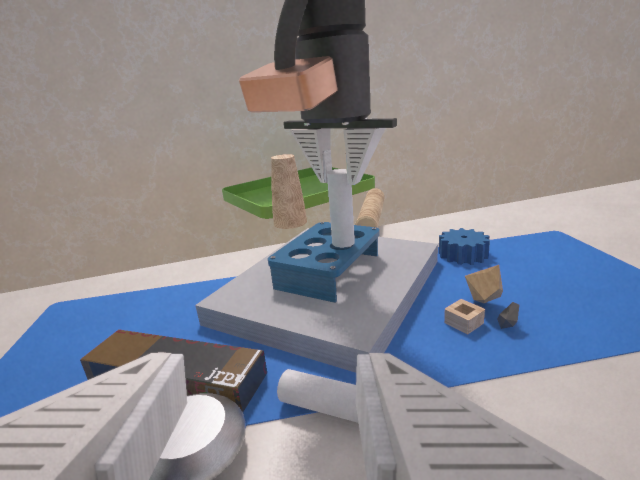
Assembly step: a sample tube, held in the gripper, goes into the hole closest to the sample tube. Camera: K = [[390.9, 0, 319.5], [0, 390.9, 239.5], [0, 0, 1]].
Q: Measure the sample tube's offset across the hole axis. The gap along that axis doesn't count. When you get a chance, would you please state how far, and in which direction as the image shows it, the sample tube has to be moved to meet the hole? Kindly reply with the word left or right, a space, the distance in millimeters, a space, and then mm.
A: left 2.0 mm

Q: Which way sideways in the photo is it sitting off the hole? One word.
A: right
